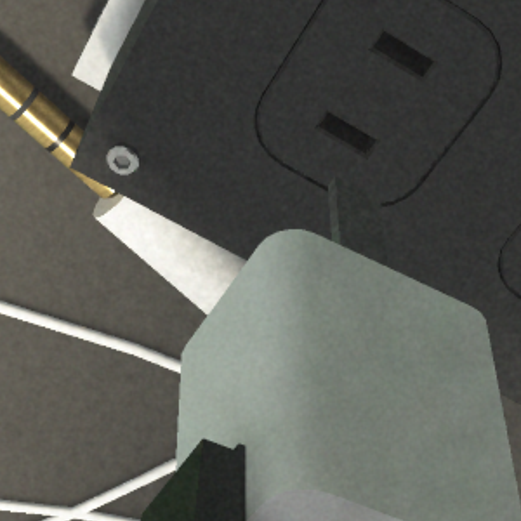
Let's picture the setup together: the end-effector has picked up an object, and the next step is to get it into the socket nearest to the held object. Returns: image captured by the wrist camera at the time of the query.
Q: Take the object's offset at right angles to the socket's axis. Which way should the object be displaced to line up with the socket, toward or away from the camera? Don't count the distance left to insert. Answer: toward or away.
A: toward
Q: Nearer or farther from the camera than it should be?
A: farther
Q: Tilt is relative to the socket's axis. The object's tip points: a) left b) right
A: a
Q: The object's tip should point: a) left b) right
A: b
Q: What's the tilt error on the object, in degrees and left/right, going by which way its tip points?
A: 7° left
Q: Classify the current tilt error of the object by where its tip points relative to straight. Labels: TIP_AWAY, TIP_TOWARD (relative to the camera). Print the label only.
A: TIP_TOWARD
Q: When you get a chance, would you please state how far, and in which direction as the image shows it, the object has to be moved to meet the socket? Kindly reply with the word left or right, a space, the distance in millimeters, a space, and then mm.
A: right 4 mm
